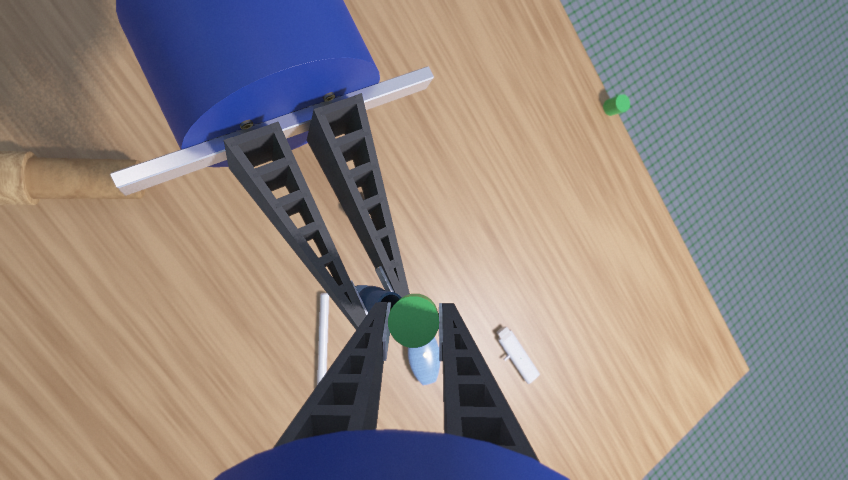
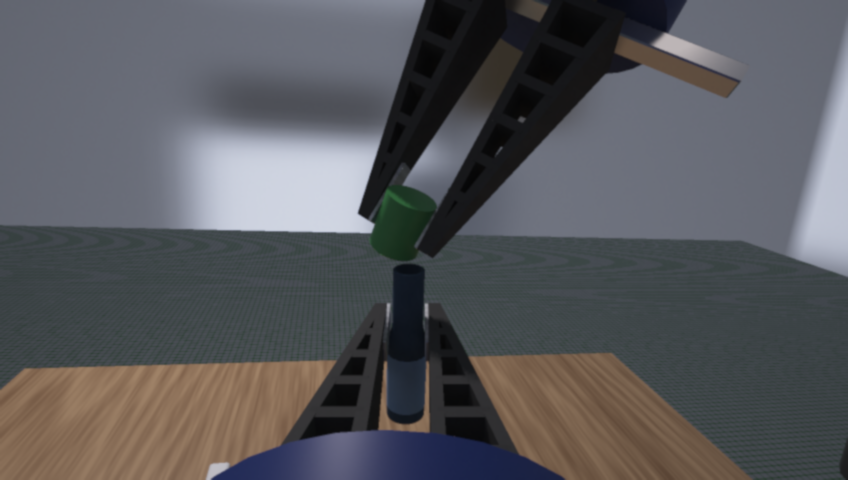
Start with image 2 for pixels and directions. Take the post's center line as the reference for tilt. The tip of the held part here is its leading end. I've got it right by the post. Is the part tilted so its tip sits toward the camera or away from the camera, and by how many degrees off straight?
Tip away from the camera, 9°

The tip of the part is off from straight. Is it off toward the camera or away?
away

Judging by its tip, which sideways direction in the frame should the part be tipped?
Right

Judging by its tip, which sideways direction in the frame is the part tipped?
Left

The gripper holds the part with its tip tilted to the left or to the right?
The tip is tilted to the left.

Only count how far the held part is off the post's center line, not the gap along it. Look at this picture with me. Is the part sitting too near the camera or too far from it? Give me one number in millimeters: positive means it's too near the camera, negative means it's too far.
-6.7 mm

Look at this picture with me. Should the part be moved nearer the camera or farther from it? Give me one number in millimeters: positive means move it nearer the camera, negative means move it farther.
+6.7 mm

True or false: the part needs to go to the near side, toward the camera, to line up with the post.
True

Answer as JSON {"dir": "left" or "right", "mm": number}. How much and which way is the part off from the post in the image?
{"dir": "left", "mm": 5.2}

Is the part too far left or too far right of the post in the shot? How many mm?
Left, 5.2 mm
